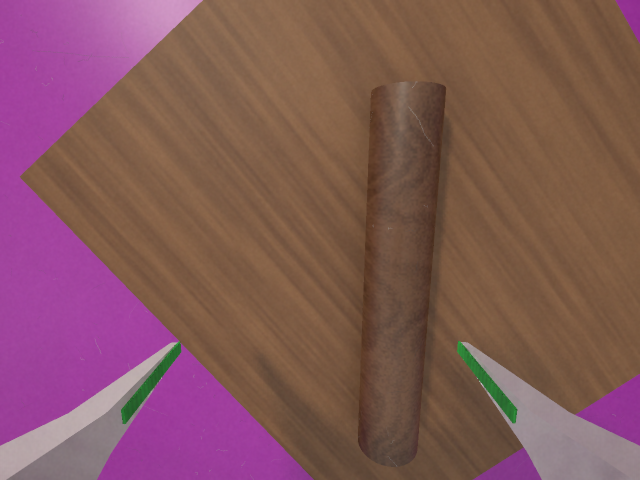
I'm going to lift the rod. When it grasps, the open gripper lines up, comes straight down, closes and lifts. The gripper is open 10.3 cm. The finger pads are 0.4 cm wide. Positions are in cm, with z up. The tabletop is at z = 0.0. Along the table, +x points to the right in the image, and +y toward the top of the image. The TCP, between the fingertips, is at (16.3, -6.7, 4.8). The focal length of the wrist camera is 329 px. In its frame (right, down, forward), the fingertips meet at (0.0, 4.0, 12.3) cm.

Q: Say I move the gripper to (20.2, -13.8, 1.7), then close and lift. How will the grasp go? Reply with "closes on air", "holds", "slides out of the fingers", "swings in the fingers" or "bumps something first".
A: holds
